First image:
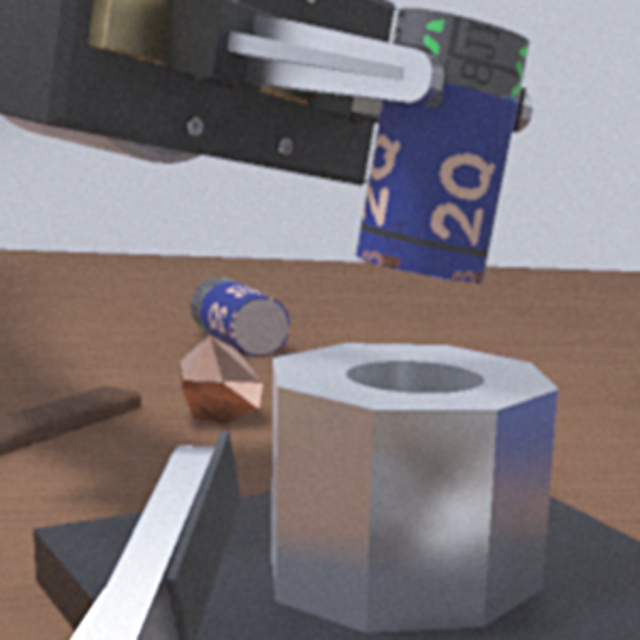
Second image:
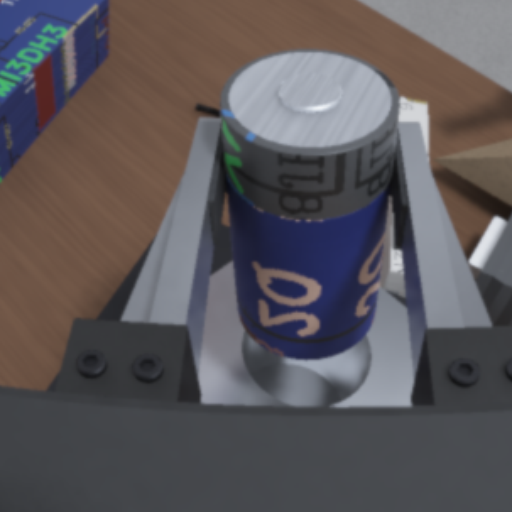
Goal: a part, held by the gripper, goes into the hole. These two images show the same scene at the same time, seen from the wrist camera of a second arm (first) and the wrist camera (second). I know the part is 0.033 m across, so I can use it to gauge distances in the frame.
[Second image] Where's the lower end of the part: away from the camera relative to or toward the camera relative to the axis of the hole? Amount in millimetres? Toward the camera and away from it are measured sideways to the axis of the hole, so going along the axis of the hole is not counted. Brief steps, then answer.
The second image: leading end at [306, 304], hole at [307, 349]
The first image: leading end at [419, 269], hole at [415, 376]
Let g be the gap along the axis, d the offset away from the second image's camera, and s the offset to the right in the second image
s ≈ -3.2 mm
In the second image it looks 10.5 mm out along the axis: 0.52 g + 0.85 d + 0.01 s = 10.5
In the first image it looks 27.2 mm out along the axis: 0.97 g - 0.18 d - 0.15 s = 27.2
Solving: g = 26.8 mm, d = -4.0 mm
=> 4.0 mm toward
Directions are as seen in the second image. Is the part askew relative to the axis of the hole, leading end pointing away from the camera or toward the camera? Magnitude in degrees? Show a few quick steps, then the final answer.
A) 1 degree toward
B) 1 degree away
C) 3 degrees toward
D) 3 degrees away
If it were straight, the part would be seen about 35° from end-on
It's seen about 38° from end-on
Its rear end leans 38 - 35 = 3° away from the camera, so its leading end points toward the camera
=> C
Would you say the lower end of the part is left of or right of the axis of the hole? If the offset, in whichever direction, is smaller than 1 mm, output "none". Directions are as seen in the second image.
left
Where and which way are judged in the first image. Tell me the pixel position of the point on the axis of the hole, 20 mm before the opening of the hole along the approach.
[418, 299]
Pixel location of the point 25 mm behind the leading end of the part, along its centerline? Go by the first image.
[437, 171]
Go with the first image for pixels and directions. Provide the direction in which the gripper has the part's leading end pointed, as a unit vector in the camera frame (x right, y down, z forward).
[-0.21, 0.96, 0.19]
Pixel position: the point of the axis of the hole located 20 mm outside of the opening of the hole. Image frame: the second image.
[319, 309]
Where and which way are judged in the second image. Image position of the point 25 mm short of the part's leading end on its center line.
[307, 232]
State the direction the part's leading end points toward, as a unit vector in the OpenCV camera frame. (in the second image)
[-0.05, 0.80, 0.60]
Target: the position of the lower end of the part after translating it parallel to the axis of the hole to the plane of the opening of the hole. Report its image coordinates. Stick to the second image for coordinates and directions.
[292, 358]
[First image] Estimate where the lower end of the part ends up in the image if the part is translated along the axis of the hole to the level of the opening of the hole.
[415, 371]
